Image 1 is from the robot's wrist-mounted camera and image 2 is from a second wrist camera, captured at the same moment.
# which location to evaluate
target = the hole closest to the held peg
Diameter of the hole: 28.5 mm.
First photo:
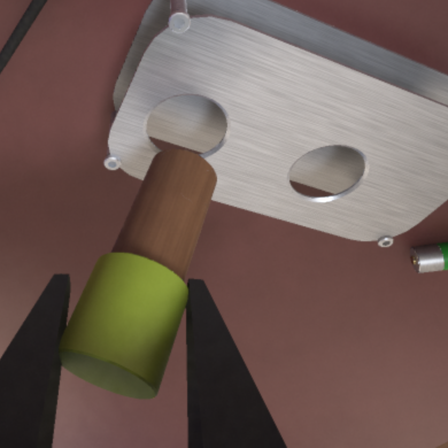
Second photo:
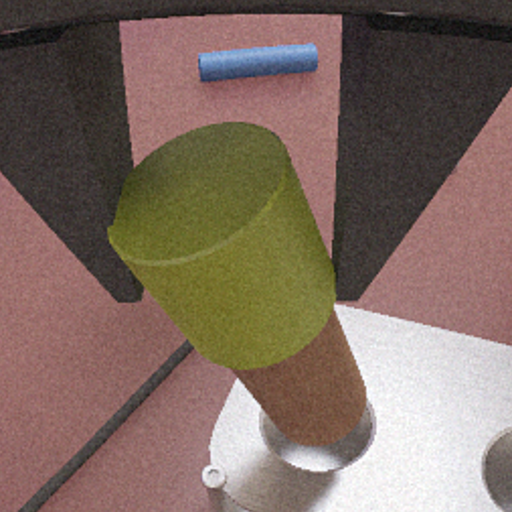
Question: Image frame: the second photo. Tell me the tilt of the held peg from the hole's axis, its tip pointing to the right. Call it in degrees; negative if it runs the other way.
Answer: 17
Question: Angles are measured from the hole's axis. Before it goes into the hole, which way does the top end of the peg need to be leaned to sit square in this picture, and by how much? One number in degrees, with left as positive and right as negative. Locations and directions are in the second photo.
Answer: -17°
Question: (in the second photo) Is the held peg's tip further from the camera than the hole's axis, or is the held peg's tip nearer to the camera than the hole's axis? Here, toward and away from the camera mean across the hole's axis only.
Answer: Nearer
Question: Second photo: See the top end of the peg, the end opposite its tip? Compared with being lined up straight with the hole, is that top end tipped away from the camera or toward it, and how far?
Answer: Toward the camera, 11 degrees.
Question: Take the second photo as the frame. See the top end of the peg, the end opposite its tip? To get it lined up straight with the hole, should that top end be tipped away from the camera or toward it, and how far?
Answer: Away from the camera, 11 degrees.
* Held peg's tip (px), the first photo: x=185, y=168
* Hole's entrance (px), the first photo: x=186, y=129
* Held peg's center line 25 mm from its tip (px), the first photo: x=162, y=228
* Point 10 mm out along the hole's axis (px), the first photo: x=188, y=148
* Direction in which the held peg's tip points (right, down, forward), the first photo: [0.32, -0.74, 0.59]
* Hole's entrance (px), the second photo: x=318, y=420
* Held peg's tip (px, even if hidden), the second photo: x=320, y=403
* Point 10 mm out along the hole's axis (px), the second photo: x=320, y=398
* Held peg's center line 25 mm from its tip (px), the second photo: x=289, y=350
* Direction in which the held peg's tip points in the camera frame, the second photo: [0.32, 0.53, 0.79]
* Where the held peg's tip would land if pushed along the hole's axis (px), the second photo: x=317, y=436
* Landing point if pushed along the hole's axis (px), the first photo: x=184, y=140
